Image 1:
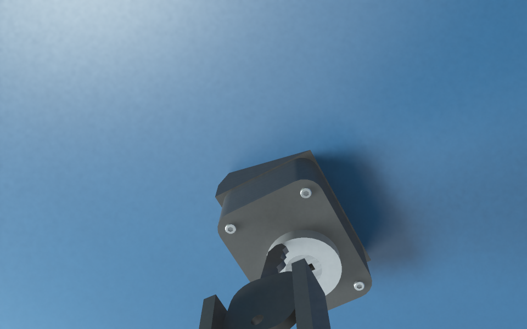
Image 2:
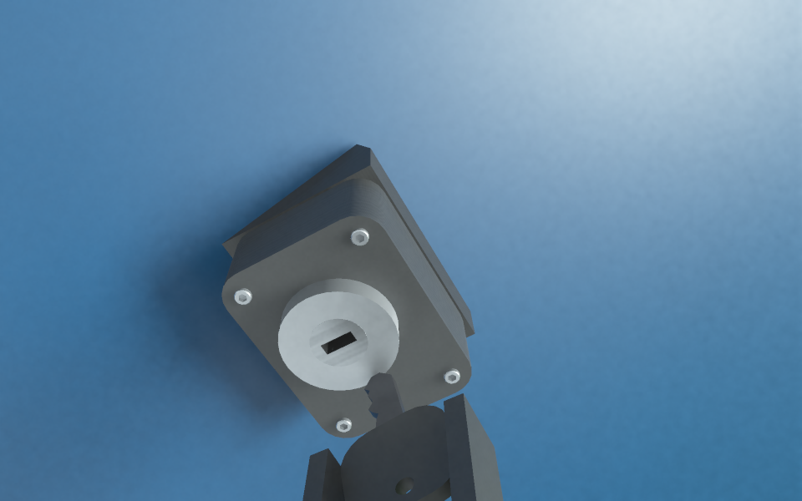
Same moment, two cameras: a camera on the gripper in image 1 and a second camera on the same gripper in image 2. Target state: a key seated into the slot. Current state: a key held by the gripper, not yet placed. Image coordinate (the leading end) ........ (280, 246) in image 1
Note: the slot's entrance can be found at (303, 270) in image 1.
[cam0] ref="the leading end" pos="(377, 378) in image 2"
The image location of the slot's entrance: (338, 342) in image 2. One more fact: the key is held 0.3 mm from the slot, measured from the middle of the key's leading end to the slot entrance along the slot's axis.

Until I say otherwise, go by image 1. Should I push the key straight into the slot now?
Not yet. Swing the key's rear end 9 degrees right and 4 degrees to the near side, pivoting on its leading end. Turn it 2 degrees counterclockwise, as seen from its rear end. Move the key 8.2 mm right and 10.5 mm to the far side. Then push it straight in.
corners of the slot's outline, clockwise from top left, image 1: (292, 271), (311, 263), (315, 269), (295, 277)
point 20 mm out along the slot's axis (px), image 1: (306, 305)
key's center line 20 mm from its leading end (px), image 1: (270, 283)
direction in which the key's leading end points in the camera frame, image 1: [0.18, -0.44, 0.88]
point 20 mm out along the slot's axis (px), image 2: (334, 400)
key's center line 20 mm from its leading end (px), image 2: (392, 431)
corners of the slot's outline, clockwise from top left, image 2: (320, 345), (350, 331), (357, 340), (327, 354)
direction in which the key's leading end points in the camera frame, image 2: [-0.18, -0.41, 0.89]
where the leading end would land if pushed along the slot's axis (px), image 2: (377, 377)
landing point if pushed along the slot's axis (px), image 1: (280, 246)
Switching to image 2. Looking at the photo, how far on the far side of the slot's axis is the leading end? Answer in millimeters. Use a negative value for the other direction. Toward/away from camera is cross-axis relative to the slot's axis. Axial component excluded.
9.6
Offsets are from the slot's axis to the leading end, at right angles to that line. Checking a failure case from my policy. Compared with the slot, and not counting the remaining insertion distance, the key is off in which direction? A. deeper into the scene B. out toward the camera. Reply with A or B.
A
